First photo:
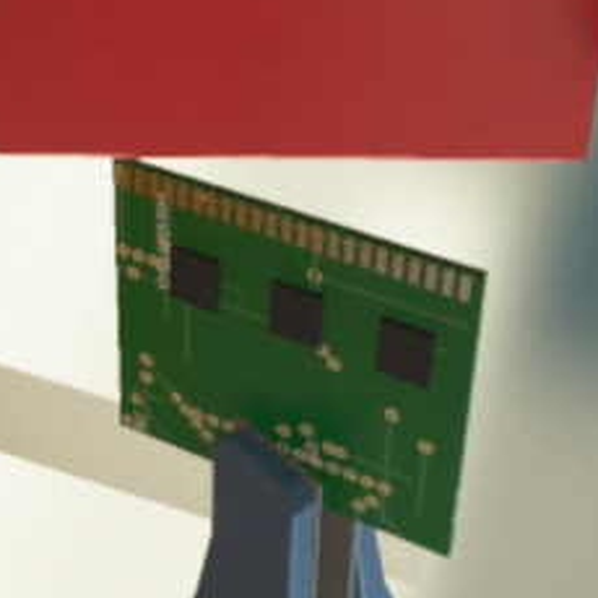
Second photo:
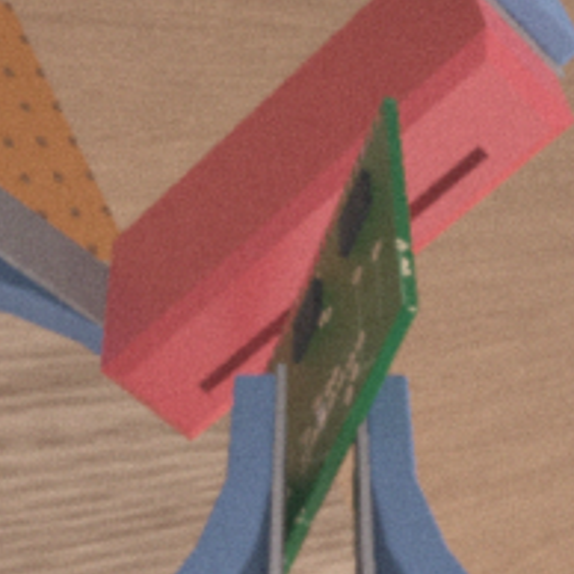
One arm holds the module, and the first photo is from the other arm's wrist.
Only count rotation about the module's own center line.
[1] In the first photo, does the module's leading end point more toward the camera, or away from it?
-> Toward

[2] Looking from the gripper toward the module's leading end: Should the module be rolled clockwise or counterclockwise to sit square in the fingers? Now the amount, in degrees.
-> 21° counterclockwise

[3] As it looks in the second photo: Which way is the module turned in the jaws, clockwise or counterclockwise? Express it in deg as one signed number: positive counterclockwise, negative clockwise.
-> -21
